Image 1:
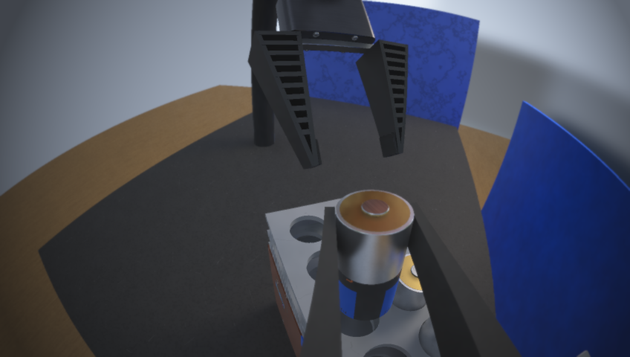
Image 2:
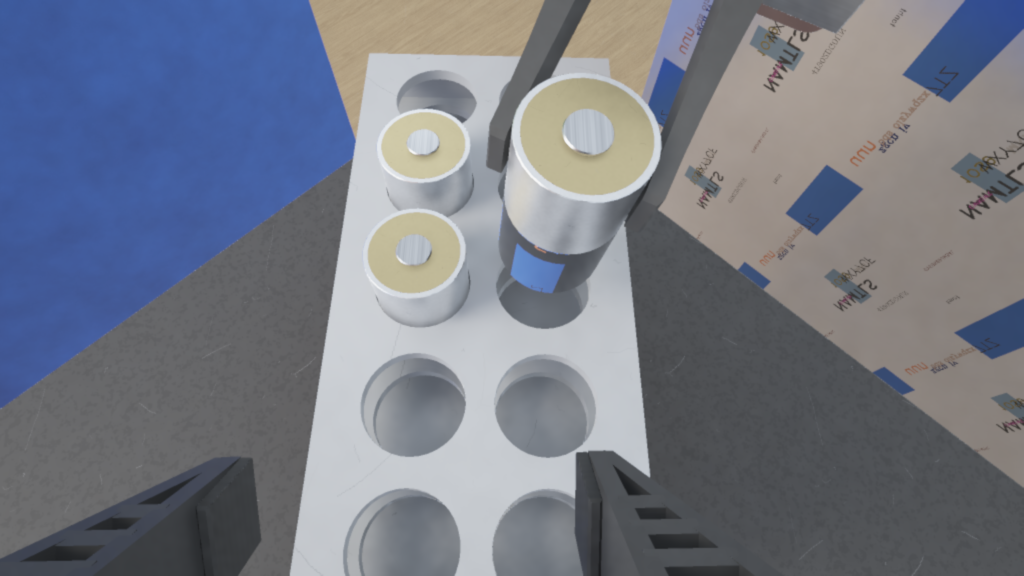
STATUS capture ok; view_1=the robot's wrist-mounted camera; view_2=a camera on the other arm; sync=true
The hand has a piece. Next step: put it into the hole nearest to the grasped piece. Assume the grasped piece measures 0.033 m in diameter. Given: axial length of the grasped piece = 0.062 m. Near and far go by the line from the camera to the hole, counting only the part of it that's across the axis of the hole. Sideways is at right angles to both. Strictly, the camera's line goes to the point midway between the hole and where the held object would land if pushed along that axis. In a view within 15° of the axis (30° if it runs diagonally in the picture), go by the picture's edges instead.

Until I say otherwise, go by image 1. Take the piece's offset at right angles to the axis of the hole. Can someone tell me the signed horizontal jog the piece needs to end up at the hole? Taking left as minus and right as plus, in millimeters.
-1.3 mm
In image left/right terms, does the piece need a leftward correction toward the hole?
Yes
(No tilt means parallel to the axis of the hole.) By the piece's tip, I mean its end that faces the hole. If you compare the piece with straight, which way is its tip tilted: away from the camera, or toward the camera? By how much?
Toward the camera, 3 degrees
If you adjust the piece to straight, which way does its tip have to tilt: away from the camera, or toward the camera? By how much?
Away from the camera, 3 degrees
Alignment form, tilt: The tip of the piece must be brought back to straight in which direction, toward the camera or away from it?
The tip must be brought back 3° away from the camera.
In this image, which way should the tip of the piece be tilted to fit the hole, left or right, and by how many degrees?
Left, 7 degrees
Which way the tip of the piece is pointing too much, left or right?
It points too much to the right.
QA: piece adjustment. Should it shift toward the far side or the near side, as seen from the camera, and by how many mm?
Far side, 1.5 mm
